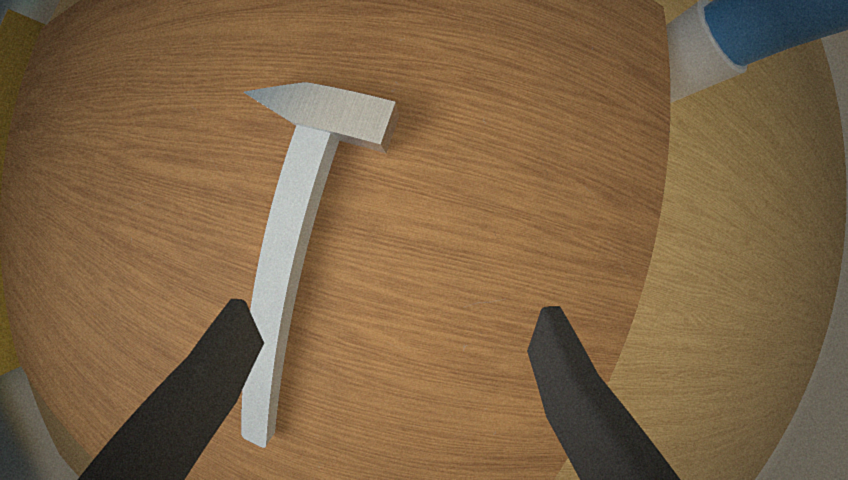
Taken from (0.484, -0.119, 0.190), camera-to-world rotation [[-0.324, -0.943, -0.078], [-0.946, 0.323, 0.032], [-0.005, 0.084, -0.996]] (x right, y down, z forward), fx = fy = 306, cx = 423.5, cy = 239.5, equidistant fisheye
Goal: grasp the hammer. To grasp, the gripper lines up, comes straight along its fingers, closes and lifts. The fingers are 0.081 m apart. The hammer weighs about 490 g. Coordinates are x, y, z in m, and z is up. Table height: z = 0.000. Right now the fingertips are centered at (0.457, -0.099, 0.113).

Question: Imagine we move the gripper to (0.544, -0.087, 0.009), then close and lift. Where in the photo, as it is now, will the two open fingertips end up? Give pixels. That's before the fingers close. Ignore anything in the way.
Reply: (284, 144) and (409, 138)

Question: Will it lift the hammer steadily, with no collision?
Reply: Yes

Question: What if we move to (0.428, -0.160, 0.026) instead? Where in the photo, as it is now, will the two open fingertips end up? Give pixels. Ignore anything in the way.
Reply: (455, 285) and (586, 282)

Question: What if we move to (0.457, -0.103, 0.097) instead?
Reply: (287, 306) and (529, 310)

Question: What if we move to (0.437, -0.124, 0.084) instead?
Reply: (368, 330) and (575, 325)

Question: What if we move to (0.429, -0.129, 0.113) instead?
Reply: (379, 385) and (627, 367)

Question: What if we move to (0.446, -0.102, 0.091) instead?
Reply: (304, 330) and (528, 333)

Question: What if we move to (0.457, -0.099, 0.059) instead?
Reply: (314, 284) and (493, 287)
